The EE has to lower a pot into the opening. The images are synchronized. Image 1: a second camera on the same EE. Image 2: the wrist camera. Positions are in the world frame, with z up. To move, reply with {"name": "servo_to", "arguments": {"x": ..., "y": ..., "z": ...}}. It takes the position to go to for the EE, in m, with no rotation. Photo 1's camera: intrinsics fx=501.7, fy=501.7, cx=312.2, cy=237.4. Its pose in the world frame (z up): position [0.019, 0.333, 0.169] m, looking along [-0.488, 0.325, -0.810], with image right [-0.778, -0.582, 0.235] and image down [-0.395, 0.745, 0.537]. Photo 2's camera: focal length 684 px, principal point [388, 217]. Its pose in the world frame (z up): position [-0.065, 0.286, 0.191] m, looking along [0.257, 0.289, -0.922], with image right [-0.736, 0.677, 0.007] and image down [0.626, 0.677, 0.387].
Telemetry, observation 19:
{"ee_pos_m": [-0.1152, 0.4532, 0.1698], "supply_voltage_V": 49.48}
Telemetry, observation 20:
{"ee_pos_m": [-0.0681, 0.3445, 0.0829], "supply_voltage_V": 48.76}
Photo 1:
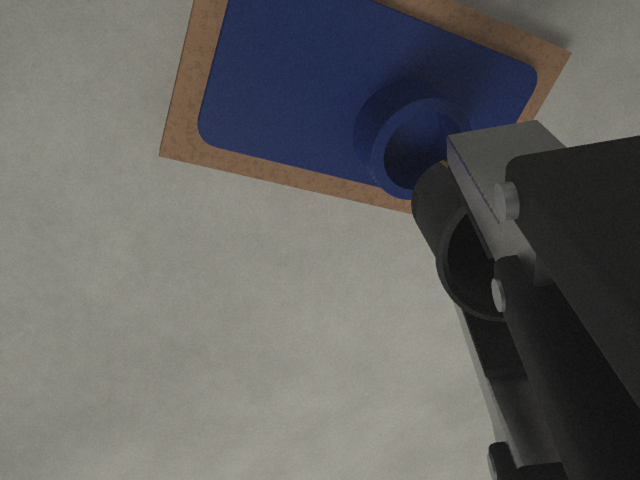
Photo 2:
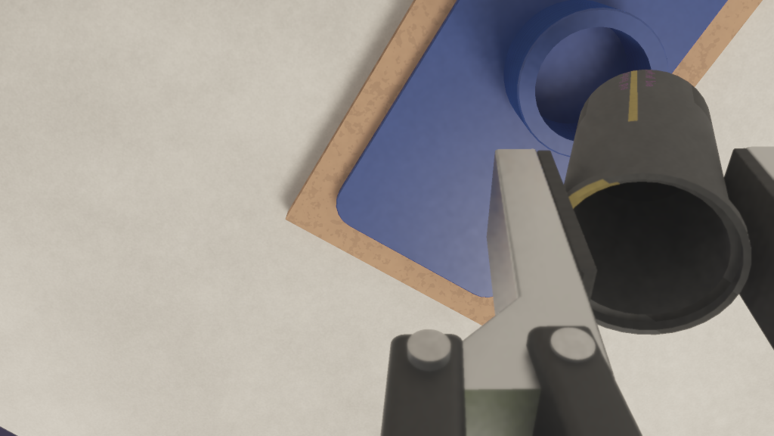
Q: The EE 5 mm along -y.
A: {"name": "servo_to", "arguments": {"x": -0.0681, "y": 0.3395, "z": 0.0829}}

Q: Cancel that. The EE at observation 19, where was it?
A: [-0.1152, 0.4532, 0.1698]
